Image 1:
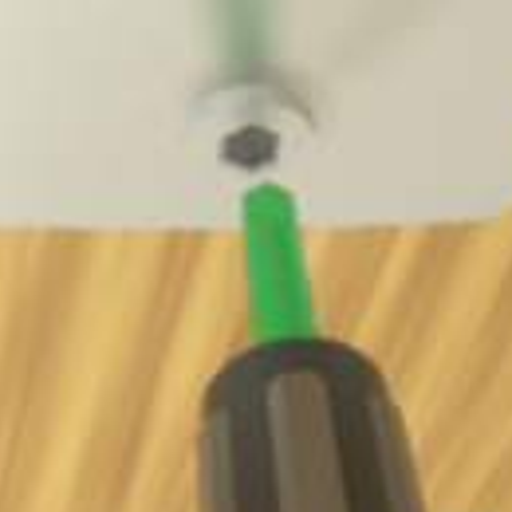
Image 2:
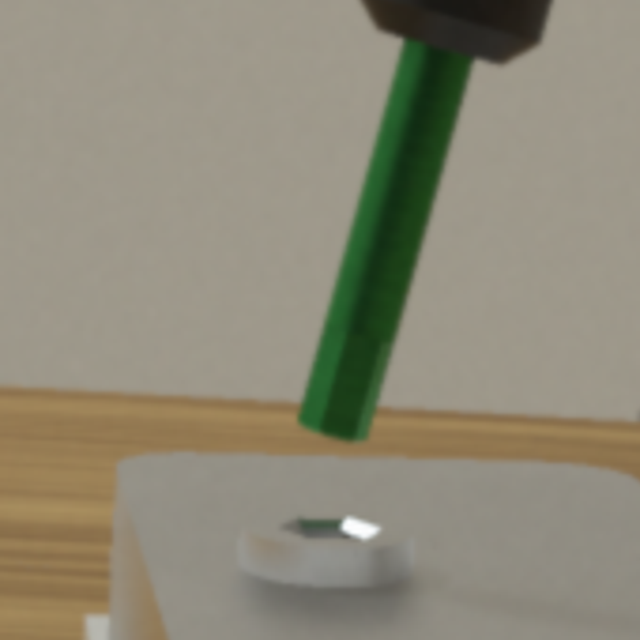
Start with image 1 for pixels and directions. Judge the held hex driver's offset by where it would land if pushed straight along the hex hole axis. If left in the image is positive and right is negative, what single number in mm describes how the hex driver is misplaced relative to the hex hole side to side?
-1.0 mm
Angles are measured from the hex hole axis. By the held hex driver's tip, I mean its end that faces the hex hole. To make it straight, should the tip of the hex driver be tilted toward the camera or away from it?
The tip should be tilted 14° toward the camera.
